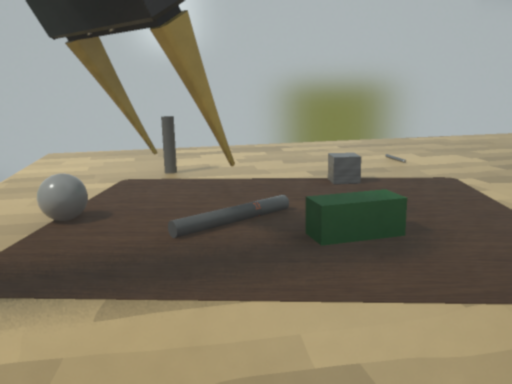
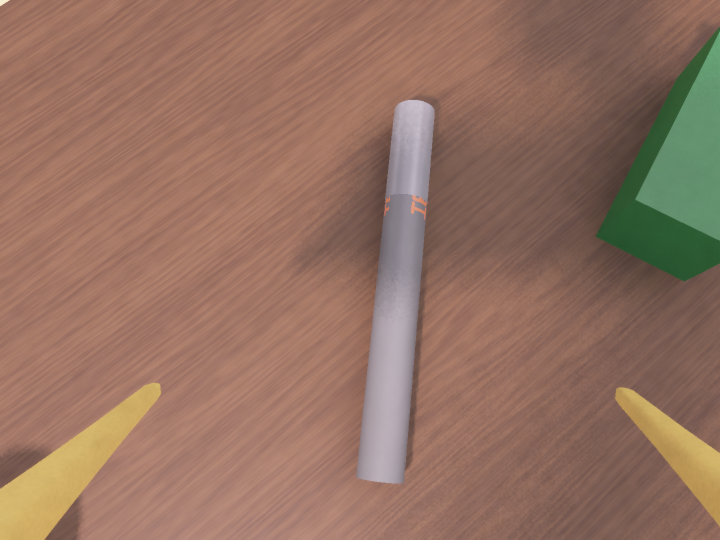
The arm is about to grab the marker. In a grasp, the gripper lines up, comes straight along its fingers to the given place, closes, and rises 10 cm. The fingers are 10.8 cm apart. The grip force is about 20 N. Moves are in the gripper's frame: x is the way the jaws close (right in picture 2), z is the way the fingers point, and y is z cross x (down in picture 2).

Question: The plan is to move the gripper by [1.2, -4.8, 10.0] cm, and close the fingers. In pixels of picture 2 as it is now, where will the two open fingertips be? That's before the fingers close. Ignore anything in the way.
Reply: [278, 166] and [553, 164]

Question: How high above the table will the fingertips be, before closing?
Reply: 0.6 cm

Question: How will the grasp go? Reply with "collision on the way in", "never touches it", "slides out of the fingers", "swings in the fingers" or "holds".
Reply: holds
